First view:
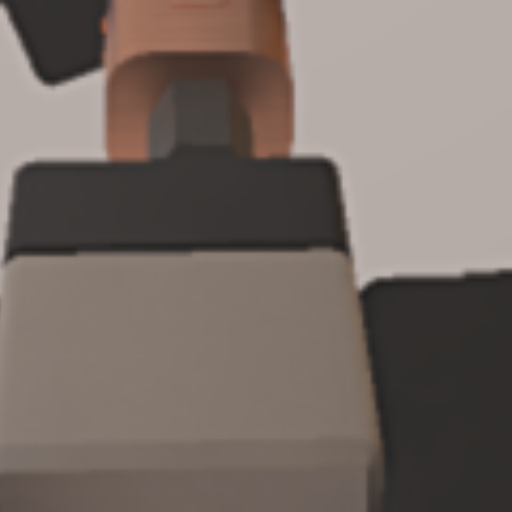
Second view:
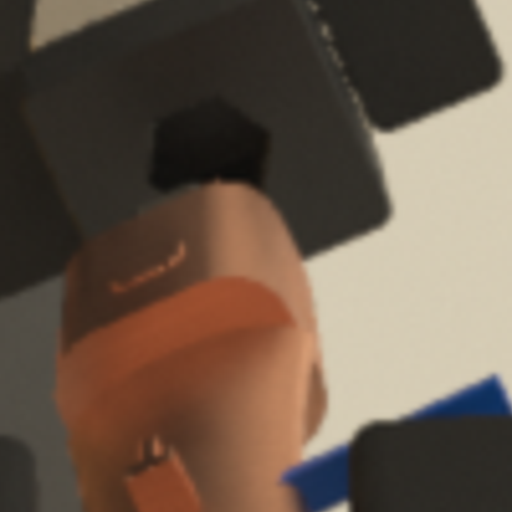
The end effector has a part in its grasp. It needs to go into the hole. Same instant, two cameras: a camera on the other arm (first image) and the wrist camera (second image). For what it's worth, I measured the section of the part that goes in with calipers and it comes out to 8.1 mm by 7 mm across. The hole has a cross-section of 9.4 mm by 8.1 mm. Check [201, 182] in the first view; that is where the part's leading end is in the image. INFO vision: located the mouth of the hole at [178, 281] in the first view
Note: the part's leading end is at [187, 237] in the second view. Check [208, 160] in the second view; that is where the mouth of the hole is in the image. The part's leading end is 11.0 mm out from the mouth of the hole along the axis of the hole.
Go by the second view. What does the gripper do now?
Shift the part 1.7 mm to the right and 0.7 mm toward the viewer. Then slide it straight in.
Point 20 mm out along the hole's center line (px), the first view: [175, 112]
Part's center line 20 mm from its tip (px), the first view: [196, 36]
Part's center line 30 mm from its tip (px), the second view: [193, 475]
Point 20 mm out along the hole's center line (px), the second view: [215, 286]
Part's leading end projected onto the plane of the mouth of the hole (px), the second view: [185, 171]
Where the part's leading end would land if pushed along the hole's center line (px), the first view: [205, 282]
